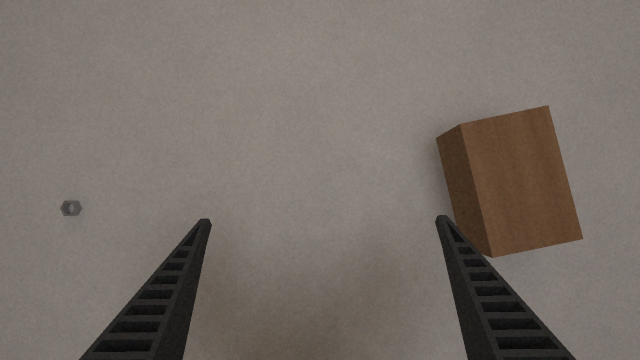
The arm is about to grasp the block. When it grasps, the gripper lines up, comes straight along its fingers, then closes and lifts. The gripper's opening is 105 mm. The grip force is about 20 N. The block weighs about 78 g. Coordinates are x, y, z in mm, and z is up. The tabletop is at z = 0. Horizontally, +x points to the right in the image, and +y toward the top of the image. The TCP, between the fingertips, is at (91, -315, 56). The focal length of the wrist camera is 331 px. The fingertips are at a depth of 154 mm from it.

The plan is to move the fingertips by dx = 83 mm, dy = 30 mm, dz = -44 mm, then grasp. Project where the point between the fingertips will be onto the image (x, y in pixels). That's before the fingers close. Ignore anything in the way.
(462, 166)

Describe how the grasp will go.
It's held firmly, and lifts cleanly.

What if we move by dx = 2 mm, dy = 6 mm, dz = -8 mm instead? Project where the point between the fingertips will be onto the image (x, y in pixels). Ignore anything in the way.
(326, 207)
